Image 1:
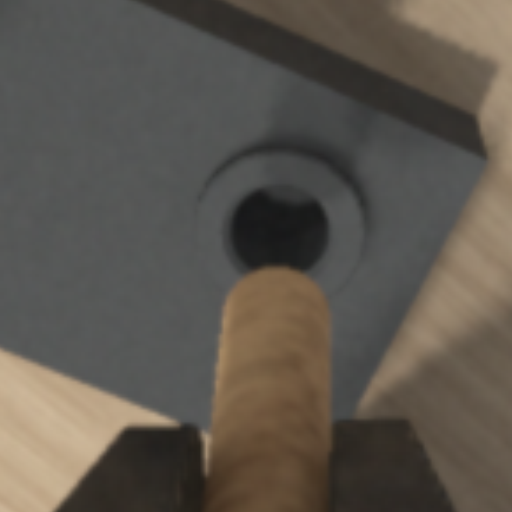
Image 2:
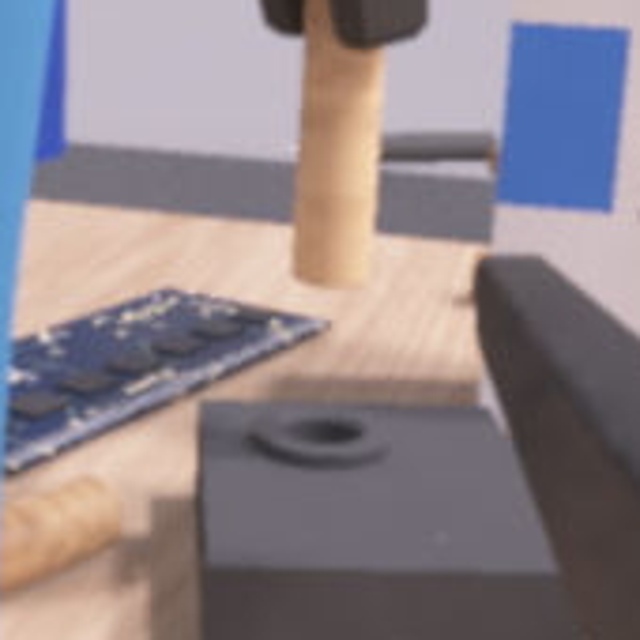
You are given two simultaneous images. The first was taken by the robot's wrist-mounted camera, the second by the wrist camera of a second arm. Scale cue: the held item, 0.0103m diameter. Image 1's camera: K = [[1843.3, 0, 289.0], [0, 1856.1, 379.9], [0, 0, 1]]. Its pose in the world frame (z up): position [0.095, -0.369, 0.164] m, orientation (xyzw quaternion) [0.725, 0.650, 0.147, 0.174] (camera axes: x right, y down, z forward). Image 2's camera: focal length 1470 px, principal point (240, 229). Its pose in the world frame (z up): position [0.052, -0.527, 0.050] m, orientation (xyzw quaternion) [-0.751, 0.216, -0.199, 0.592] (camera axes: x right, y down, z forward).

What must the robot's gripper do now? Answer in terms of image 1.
It's lined up and straight, so slide it straight in.
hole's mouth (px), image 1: (279, 234)
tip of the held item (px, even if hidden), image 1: (276, 314)
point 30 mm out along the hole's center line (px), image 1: (274, 356)
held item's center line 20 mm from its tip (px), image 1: (272, 410)
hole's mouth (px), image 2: (320, 427)
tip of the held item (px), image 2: (329, 279)
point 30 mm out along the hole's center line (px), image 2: (333, 209)
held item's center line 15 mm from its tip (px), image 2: (336, 167)
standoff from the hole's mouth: 20.5 mm
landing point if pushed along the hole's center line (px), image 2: (321, 427)
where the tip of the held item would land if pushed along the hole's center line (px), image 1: (280, 235)
